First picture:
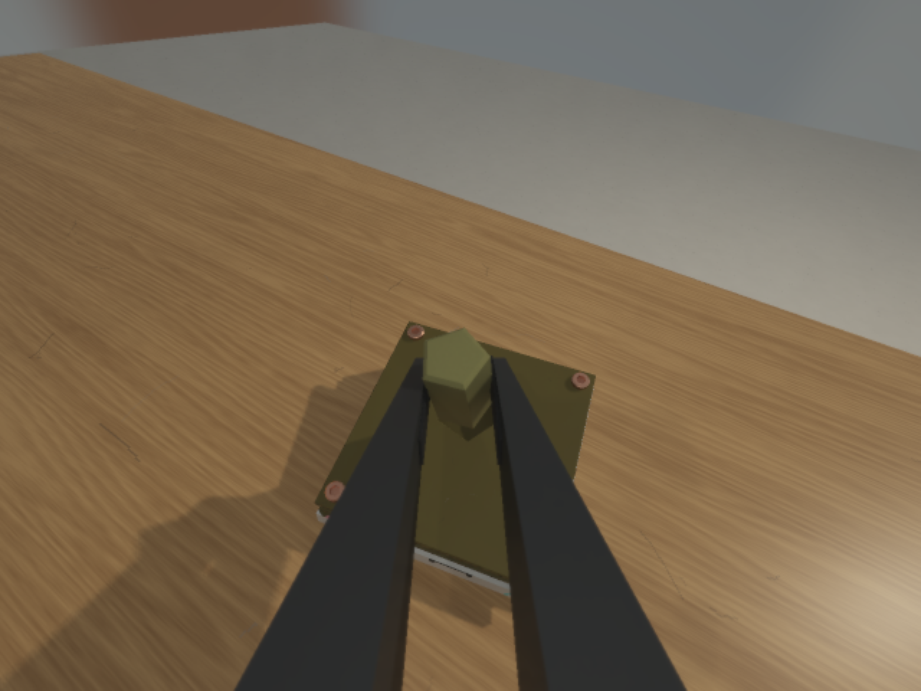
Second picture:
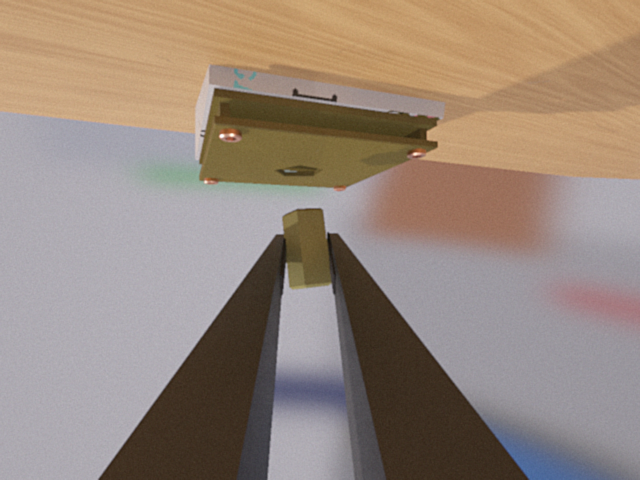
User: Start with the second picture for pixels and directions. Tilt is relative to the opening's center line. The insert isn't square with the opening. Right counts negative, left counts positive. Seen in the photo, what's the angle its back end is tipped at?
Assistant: -5.4°

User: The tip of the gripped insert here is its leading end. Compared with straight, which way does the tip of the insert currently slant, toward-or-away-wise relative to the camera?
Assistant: Away from the camera

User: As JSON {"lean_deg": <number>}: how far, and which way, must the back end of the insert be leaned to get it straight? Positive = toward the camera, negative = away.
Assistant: {"lean_deg": -5.0}

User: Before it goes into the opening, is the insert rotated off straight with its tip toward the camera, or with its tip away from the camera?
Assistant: It's rotated with its tip away from the camera.

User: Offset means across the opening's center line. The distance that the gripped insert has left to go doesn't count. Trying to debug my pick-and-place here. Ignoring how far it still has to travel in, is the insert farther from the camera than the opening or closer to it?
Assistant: Closer

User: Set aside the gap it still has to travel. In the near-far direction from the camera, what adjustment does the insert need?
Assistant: Move it farther from the camera.

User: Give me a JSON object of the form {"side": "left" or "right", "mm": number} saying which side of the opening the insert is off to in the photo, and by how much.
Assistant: {"side": "right", "mm": 1.7}
